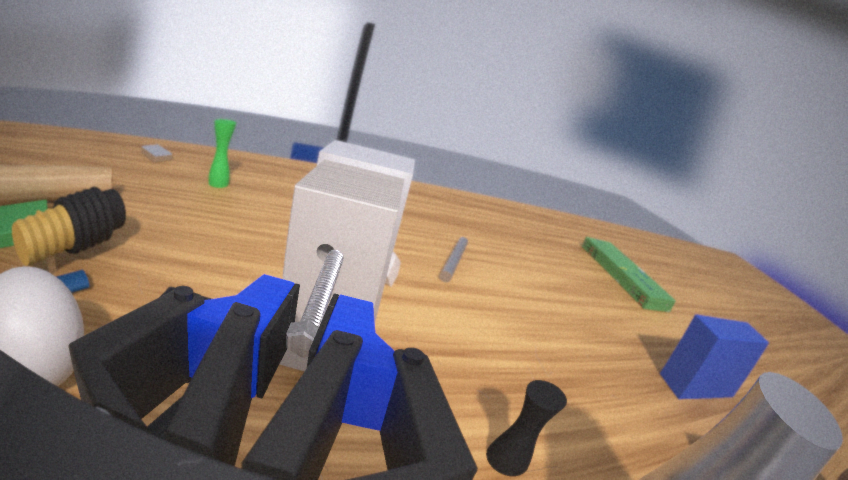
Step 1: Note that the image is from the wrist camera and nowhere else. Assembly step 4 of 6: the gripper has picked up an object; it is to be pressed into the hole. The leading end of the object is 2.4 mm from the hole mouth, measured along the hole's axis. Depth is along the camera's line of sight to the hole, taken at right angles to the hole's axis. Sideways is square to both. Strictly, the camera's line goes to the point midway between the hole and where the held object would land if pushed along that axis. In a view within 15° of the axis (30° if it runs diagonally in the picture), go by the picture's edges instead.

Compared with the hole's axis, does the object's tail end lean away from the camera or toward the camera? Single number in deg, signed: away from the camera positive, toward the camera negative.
9.1
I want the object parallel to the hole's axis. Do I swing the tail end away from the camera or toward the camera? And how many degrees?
Toward, 9.1°
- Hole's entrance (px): x=326, y=252
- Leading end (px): x=335, y=256
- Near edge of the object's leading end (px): x=339, y=250
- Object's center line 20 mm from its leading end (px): x=321, y=293
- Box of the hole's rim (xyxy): [316, 243, 335, 261]
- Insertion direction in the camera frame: [0.00, -0.37, 0.93]
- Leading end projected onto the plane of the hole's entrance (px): x=337, y=253
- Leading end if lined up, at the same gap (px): x=324, y=255
